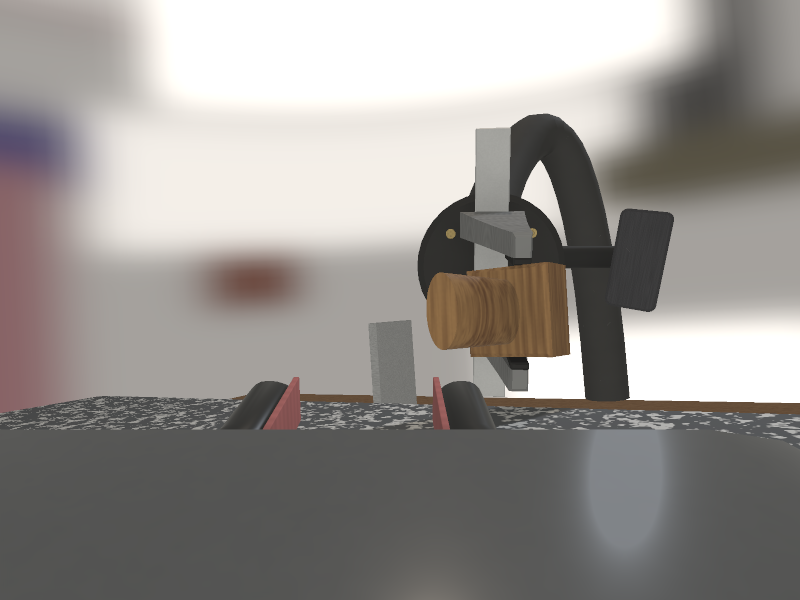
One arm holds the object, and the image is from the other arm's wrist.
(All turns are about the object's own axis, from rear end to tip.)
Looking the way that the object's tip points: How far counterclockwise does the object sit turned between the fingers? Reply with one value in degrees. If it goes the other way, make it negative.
-9.3
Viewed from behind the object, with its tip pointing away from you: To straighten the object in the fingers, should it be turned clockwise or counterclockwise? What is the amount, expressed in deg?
Counterclockwise, 9.3 degrees
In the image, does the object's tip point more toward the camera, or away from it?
Toward
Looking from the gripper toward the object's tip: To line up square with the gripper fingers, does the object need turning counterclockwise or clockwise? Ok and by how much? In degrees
Counterclockwise, 9.3 degrees
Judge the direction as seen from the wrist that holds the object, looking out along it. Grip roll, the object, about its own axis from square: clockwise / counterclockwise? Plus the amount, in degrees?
Clockwise, 9.3 degrees
